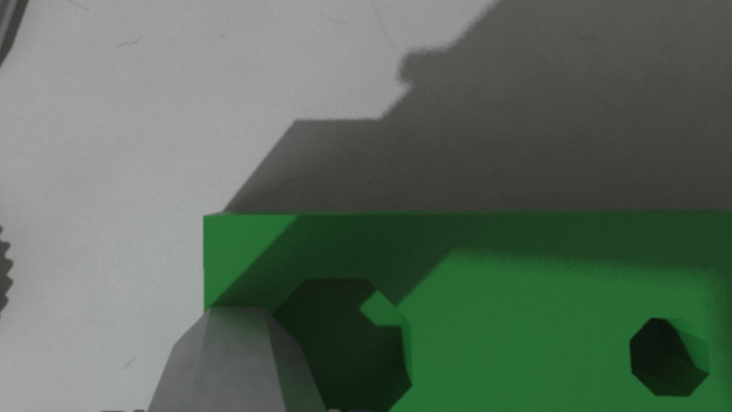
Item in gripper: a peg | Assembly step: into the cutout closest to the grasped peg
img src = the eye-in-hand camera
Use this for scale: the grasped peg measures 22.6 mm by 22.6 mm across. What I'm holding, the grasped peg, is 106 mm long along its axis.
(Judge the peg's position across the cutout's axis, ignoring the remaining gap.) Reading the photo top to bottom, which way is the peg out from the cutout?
Toward the bottom
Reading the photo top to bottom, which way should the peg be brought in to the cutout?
Toward the top
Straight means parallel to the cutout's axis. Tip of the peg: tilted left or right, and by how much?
Left by 6.0°
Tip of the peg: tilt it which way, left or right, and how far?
6.0° to the right
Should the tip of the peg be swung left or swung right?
It should be swung right.
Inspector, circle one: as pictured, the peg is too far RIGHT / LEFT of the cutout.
Left
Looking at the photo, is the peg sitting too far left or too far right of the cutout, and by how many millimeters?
Too far left, 18.0 mm
